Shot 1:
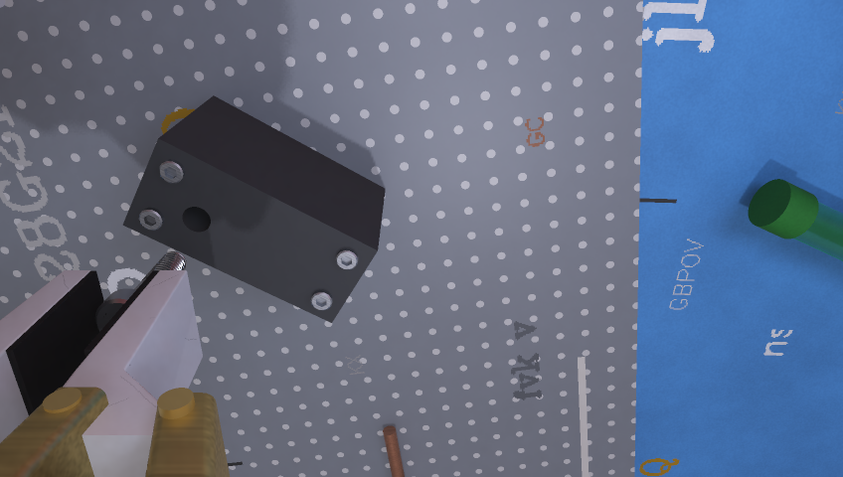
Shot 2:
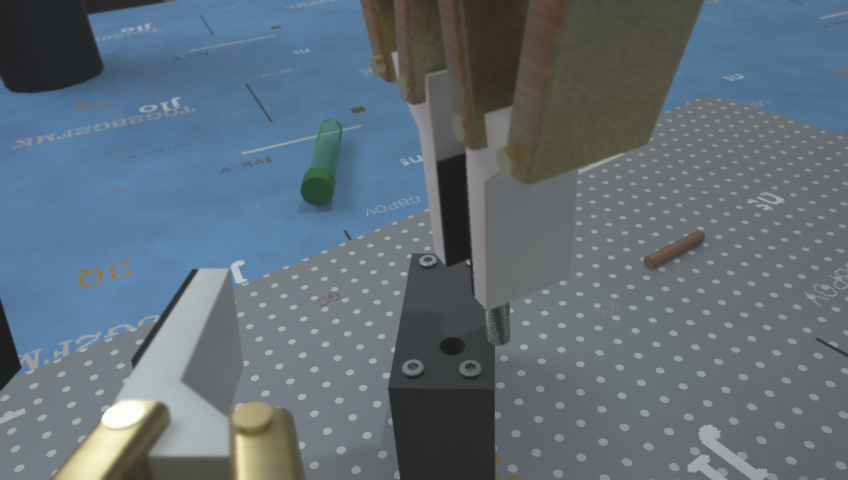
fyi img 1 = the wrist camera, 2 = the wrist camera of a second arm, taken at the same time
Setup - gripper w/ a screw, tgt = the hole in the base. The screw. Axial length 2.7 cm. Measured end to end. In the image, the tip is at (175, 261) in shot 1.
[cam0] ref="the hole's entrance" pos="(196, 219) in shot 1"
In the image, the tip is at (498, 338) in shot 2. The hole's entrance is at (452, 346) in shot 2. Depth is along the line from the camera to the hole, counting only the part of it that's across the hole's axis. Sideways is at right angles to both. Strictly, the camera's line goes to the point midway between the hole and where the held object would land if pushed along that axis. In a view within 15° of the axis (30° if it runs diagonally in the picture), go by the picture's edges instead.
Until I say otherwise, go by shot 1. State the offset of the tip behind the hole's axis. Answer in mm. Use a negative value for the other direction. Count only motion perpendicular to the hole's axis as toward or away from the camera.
11.5
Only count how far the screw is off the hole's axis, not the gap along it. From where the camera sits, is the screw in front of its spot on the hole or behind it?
behind
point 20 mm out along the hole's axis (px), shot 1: (164, 260)
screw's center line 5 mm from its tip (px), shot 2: (498, 323)
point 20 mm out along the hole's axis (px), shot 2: (448, 282)
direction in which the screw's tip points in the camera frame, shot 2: [0.09, 0.83, 0.55]
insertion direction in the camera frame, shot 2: [0.06, 0.84, 0.54]
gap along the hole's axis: 2.7 mm
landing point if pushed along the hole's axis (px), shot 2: (499, 346)
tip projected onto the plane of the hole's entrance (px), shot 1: (179, 256)
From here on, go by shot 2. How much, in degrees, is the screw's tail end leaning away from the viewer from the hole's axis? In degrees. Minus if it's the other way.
-1
